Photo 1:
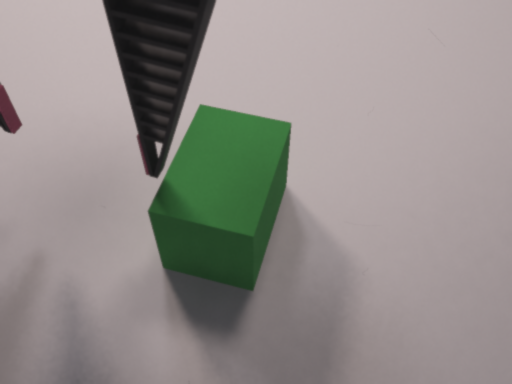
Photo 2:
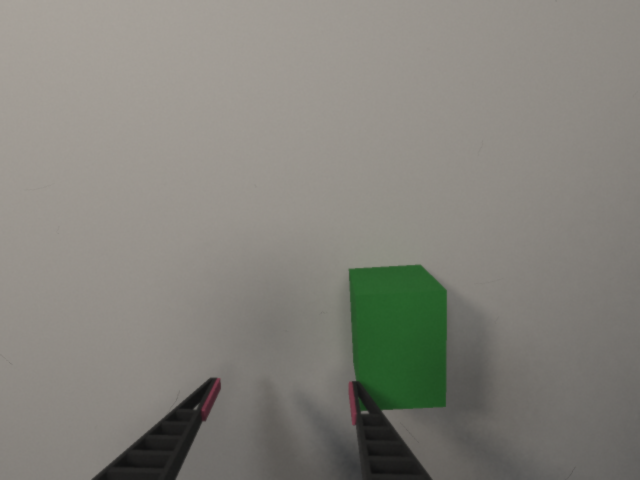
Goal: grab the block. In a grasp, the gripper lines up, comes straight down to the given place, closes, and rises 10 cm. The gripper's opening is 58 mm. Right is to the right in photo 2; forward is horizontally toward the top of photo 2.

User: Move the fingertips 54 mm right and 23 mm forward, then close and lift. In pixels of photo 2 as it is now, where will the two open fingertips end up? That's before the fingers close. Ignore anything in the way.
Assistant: [340, 337] and [472, 340]

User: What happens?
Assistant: The fingers miss it, and close on air.

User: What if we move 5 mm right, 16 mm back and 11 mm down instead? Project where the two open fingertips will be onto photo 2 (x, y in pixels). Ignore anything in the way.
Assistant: [238, 399] and [355, 401]

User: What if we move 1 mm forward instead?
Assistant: [220, 381] and [348, 384]

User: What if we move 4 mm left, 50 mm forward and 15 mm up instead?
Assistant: [191, 289] and [343, 292]

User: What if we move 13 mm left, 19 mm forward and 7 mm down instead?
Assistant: [196, 337] and [321, 340]

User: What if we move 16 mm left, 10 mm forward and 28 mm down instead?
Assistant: [205, 334] and [314, 337]

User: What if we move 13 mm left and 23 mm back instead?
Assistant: [195, 427] and [318, 430]
